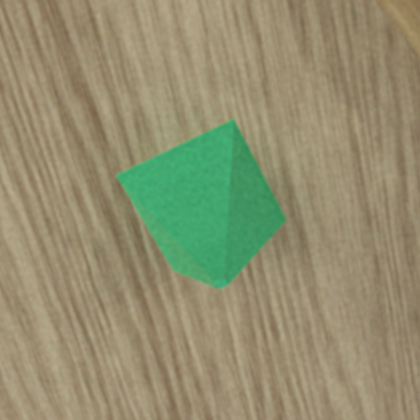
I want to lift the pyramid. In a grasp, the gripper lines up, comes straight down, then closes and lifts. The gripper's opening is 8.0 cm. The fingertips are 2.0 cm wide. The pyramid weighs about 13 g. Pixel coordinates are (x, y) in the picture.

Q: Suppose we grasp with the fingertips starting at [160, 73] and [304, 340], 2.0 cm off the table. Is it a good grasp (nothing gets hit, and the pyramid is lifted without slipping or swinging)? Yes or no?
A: Yes
